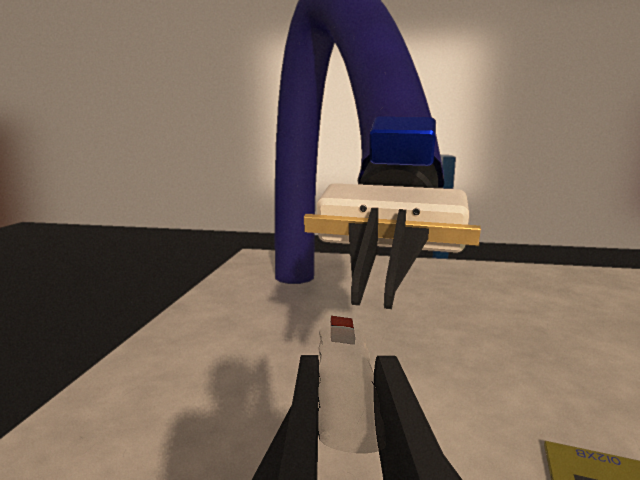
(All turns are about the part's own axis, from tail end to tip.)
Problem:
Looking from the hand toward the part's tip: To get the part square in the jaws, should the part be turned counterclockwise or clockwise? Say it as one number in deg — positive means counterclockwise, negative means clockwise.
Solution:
8
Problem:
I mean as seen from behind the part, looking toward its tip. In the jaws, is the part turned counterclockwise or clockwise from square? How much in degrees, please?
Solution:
Clockwise, 8°
